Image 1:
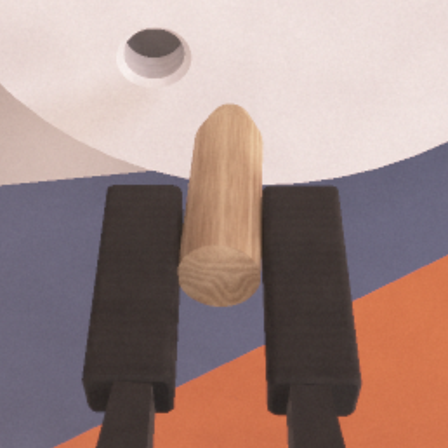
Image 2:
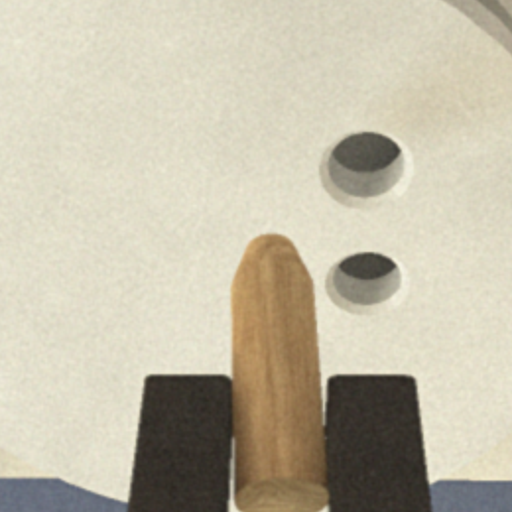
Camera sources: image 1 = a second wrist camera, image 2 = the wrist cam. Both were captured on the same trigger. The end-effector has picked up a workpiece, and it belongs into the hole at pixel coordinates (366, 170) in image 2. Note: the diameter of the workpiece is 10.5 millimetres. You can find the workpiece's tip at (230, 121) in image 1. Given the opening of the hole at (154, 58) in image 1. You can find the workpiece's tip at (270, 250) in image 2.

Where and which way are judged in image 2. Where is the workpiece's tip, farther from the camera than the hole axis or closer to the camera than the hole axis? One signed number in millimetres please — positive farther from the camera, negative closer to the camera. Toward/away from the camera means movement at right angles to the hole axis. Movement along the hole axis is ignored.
0.6

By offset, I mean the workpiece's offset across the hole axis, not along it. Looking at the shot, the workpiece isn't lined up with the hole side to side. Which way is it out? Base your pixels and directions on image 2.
Left

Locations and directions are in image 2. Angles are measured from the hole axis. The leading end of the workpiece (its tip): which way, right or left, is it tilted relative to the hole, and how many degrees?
Left, 6°

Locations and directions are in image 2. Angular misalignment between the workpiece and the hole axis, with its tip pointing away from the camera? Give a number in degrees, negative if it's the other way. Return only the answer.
-9

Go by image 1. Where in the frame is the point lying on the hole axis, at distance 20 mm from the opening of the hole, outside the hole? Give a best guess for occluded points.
(154, 136)

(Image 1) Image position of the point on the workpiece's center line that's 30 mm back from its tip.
(221, 244)

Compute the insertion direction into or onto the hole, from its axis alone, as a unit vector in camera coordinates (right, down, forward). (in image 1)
[-0.02, -0.75, 0.66]

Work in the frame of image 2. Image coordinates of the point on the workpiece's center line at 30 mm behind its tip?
(279, 452)

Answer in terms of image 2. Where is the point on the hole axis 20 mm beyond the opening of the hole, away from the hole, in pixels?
(365, 263)

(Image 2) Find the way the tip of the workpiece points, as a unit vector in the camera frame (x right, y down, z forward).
[-0.01, -0.85, 0.53]

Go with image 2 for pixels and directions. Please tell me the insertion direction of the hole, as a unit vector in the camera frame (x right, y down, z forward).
[0.10, -0.75, 0.65]

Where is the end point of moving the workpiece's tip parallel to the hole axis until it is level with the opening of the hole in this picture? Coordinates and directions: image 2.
(279, 171)

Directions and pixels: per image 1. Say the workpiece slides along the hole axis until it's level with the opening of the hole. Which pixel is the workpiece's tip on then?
(223, 53)

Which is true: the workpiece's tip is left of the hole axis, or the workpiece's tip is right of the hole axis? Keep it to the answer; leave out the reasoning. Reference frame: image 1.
Right

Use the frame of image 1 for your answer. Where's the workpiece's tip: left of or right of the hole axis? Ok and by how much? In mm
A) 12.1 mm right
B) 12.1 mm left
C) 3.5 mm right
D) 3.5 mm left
A

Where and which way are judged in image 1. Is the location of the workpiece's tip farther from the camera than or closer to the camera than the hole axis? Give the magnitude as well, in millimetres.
Closer, 0.3 mm
